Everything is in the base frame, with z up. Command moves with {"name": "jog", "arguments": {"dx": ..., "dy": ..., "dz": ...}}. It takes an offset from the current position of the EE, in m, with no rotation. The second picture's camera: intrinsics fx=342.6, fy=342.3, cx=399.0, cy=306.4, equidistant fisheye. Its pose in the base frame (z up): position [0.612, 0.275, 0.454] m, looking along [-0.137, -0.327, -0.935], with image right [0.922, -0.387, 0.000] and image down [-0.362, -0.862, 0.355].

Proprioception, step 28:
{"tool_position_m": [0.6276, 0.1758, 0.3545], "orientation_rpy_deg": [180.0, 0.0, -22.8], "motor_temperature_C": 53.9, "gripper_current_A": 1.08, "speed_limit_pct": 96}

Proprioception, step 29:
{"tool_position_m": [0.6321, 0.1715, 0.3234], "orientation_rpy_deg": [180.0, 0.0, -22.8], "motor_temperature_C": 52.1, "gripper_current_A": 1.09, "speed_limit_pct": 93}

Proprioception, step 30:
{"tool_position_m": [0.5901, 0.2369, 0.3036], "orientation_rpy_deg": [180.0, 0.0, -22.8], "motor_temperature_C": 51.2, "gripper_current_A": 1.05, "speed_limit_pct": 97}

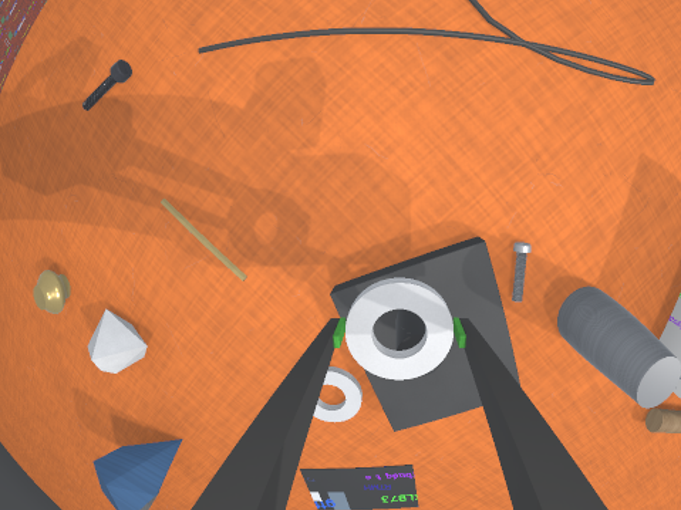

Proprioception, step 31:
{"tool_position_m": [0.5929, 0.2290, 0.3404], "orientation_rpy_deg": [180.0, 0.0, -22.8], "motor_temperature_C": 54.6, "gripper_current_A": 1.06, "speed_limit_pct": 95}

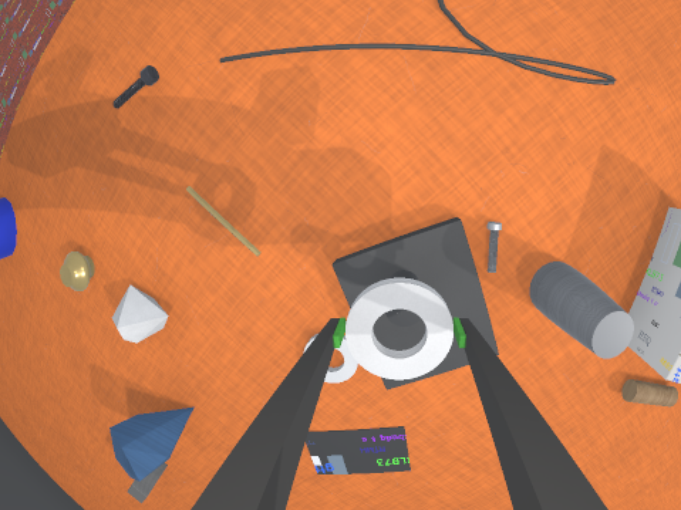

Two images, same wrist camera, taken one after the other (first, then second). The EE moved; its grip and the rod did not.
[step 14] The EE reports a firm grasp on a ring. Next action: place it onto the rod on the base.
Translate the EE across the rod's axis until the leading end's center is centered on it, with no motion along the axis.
{"name": "jog", "arguments": {"dx": -0.0009, "dy": -0.0086, "dz": 0.0000}}
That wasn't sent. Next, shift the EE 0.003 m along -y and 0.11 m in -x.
{"name": "jog", "arguments": {"dx": -0.1100, "dy": -0.0030, "dz": 0.0000}}
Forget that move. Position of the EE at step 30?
[0.5901, 0.2369, 0.3036]
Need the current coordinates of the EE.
[0.5929, 0.2290, 0.3404]
